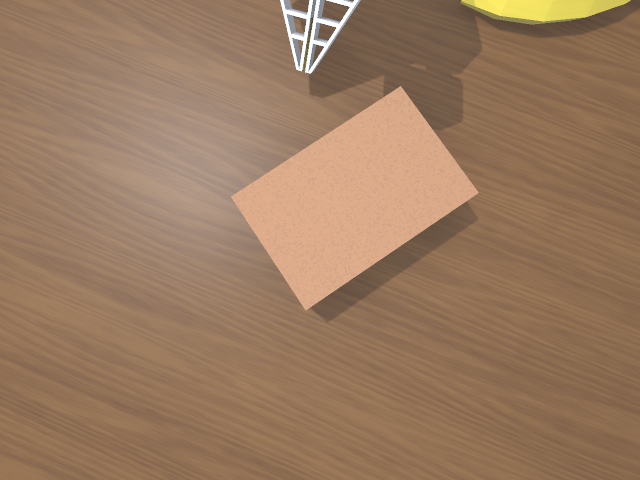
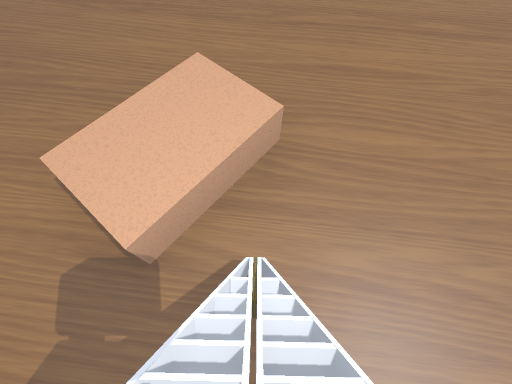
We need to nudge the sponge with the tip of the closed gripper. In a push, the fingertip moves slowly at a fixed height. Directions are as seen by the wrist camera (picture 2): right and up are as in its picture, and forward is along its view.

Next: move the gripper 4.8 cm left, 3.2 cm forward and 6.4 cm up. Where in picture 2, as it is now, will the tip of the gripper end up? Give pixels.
(173, 139)

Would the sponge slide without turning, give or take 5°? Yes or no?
Yes

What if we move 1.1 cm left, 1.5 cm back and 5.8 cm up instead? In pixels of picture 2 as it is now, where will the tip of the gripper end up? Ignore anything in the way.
(228, 131)

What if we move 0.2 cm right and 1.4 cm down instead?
(259, 295)

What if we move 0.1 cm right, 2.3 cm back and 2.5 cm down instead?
(258, 348)

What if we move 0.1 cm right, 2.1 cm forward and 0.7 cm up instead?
(256, 240)

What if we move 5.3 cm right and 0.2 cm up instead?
(369, 261)
